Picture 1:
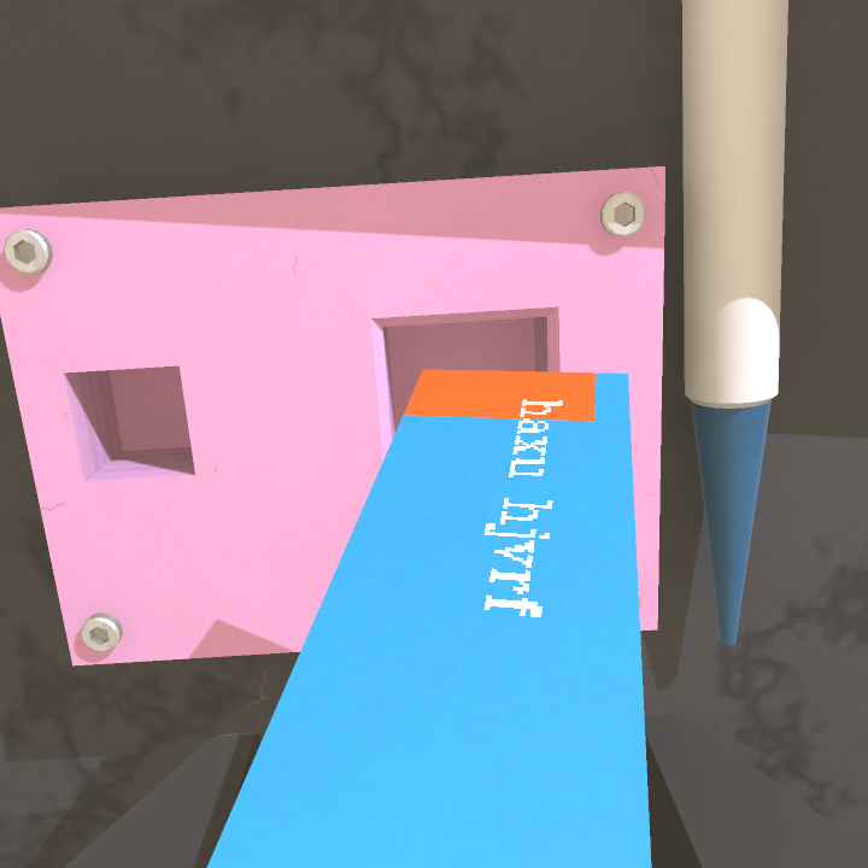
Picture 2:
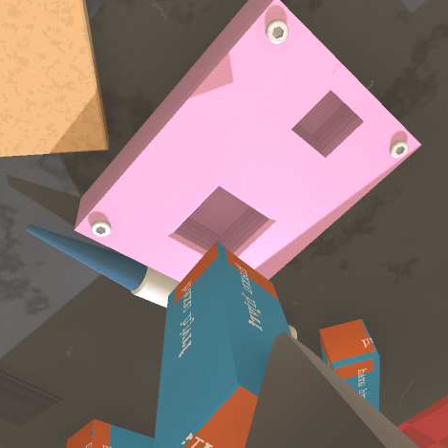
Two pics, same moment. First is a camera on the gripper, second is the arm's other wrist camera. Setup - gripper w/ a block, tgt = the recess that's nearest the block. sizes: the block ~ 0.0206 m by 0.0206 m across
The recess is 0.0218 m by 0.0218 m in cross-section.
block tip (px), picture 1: (524, 457)
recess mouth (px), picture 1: (469, 404)
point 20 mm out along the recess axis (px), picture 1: (479, 446)
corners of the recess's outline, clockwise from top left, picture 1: (382, 328), (548, 318), (551, 475), (394, 485)
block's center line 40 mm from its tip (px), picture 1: (470, 786)
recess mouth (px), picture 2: (222, 228)
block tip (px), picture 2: (220, 289)
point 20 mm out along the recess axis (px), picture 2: (231, 273)
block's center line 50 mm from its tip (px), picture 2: (239, 425)
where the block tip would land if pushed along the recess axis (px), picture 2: (212, 236)
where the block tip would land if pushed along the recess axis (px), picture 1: (503, 406)

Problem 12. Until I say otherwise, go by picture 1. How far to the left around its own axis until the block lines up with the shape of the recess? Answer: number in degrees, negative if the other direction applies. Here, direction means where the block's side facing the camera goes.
1

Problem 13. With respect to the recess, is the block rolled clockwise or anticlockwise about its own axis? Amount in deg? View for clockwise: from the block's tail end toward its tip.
clockwise, 1 degree

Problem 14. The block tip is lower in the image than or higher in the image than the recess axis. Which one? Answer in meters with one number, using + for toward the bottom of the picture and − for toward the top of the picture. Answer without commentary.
0.0003

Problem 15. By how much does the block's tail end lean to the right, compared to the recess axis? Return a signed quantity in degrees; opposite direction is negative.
-11

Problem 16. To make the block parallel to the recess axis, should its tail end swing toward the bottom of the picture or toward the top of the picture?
up

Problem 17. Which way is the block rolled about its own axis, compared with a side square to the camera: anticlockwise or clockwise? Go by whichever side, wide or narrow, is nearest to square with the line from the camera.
anticlockwise
